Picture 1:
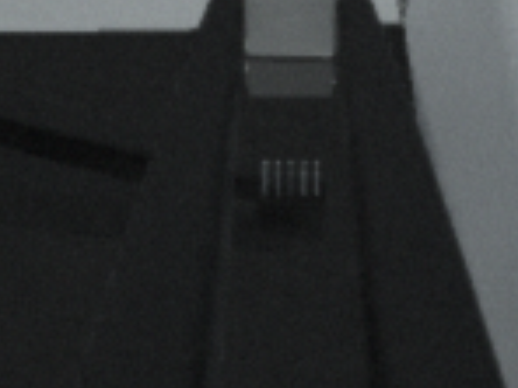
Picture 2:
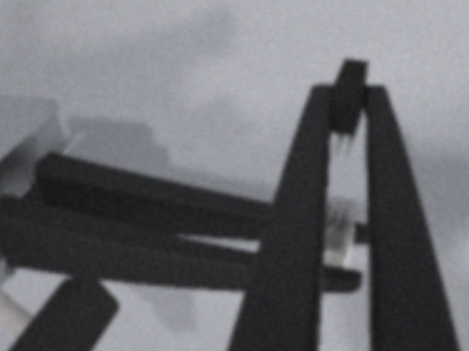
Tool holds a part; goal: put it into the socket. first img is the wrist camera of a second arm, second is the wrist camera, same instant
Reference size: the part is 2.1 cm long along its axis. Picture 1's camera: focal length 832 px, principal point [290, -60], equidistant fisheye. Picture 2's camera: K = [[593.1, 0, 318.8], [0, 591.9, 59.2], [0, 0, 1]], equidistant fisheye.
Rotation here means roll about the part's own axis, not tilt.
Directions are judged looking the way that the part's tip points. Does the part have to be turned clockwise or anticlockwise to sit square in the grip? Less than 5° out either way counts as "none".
Anticlockwise
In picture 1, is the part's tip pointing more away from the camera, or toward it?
Toward
